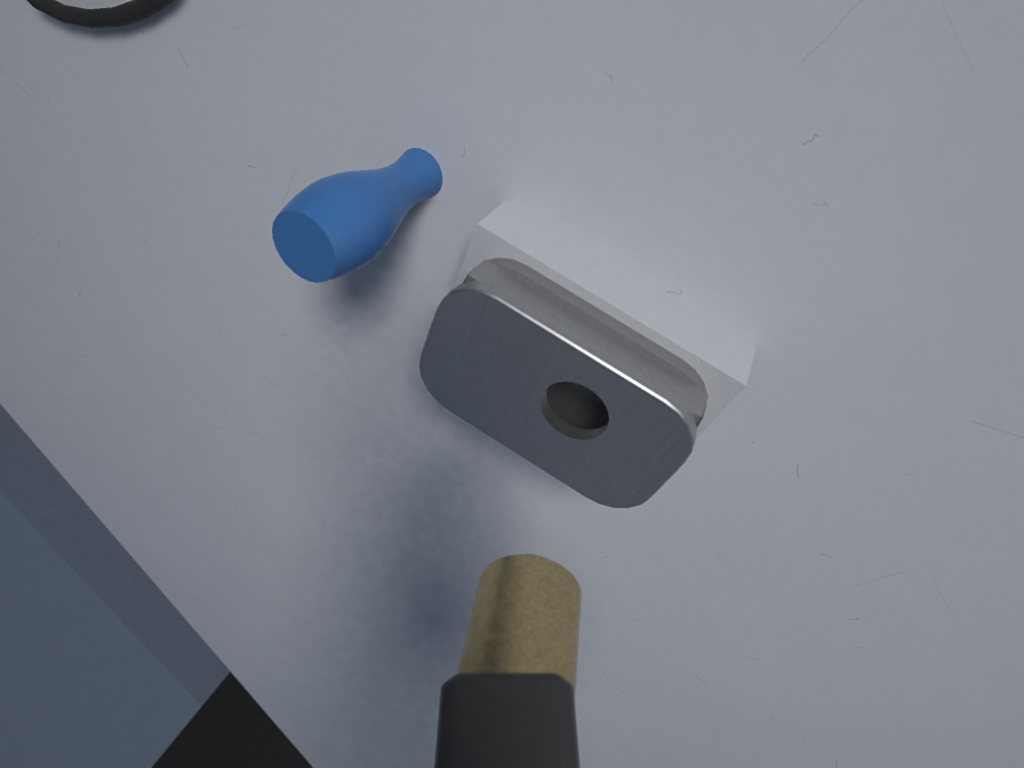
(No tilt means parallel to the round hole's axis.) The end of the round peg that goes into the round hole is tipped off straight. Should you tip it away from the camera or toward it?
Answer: toward
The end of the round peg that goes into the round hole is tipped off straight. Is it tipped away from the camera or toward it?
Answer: away
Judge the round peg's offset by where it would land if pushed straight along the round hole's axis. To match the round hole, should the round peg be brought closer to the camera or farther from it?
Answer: Farther
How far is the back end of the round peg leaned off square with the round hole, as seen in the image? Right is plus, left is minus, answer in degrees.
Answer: 13°
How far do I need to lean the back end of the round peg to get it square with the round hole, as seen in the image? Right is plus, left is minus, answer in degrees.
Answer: -13°
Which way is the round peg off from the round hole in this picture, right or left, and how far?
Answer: Right, 8.7 mm
